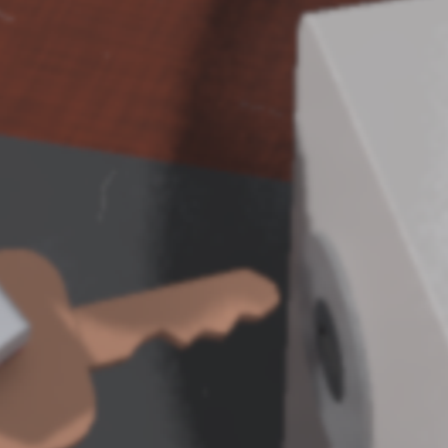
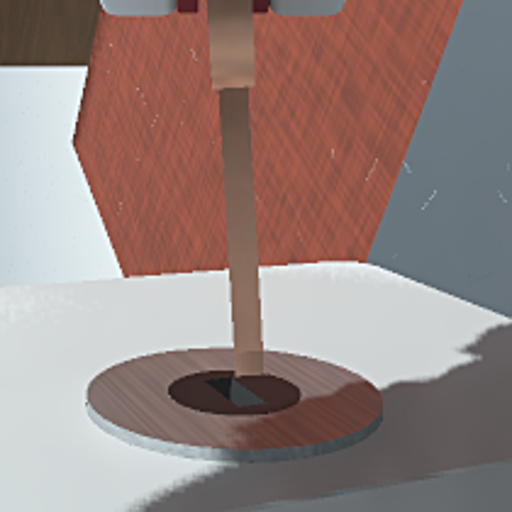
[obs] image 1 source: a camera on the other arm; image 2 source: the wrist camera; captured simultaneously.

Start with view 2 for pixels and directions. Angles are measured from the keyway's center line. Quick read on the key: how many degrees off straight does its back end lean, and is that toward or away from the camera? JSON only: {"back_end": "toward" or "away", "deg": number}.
{"back_end": "away", "deg": 4}

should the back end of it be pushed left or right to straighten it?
right

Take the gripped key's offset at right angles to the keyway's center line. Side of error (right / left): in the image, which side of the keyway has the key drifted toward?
Right

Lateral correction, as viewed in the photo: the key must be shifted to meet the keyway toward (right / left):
Left

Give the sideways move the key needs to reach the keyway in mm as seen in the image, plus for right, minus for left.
-1 mm

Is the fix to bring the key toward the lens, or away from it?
Away from the lens, 9 mm.

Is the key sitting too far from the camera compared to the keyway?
No
